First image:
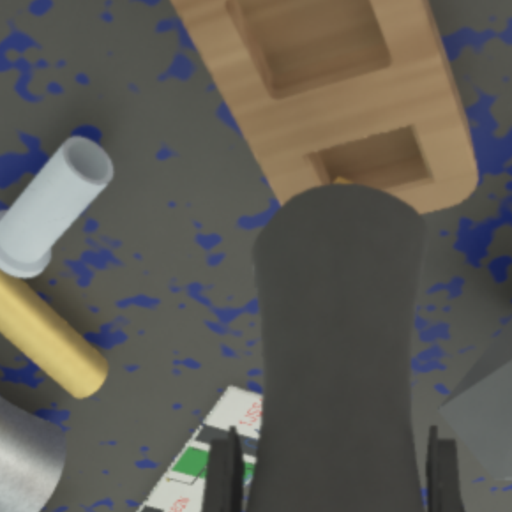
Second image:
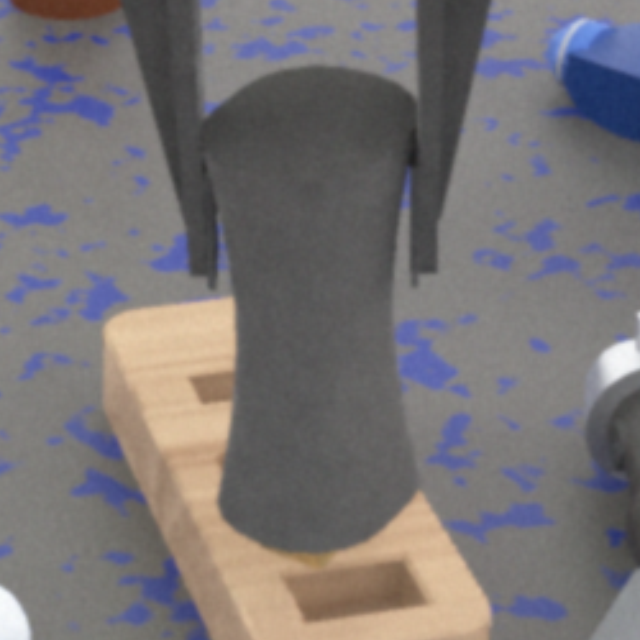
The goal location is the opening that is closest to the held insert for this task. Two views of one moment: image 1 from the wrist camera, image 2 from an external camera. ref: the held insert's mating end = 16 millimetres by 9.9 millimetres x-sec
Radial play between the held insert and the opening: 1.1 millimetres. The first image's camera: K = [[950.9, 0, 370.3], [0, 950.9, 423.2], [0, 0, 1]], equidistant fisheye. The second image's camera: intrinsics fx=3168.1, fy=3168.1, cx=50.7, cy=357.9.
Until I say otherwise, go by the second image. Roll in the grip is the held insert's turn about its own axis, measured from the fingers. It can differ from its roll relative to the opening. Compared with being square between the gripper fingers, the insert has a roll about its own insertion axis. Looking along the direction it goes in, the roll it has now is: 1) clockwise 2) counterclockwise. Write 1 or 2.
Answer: 1
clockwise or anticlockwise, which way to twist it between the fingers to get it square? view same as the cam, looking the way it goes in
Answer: anticlockwise
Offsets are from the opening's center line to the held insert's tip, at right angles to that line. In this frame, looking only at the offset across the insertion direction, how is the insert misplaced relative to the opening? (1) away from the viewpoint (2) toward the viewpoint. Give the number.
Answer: 2
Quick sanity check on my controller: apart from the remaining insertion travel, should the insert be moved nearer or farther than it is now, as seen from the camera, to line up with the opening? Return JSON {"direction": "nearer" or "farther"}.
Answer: {"direction": "farther"}
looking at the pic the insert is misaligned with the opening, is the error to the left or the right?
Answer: to the left
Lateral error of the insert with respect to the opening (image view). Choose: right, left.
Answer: Left
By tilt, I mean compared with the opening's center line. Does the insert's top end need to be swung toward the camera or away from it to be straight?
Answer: The top end needs to be swung away from the camera.
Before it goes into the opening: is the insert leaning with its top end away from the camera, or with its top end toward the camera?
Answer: toward
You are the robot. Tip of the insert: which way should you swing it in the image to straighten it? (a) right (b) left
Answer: b
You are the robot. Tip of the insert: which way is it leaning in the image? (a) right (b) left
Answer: a
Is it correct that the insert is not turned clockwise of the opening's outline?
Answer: Yes
